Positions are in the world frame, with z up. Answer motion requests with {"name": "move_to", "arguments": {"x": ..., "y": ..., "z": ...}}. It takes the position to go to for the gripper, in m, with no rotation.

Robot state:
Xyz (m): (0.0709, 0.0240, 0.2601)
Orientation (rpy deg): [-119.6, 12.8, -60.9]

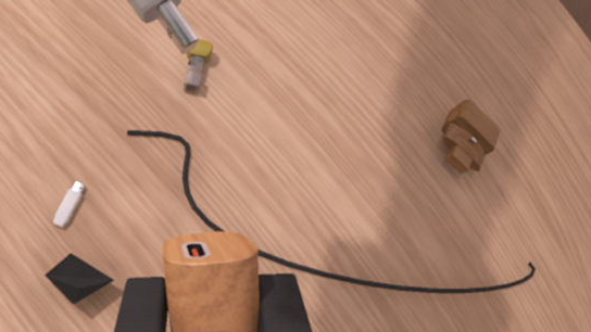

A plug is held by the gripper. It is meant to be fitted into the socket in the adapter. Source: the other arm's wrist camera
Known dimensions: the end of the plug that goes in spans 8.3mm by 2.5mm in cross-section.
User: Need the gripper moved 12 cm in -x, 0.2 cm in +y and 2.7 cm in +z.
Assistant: {"name": "move_to", "arguments": {"x": -0.0491, "y": 0.0260, "z": 0.2871}}

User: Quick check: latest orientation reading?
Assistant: [-119.6, 12.8, -60.9]
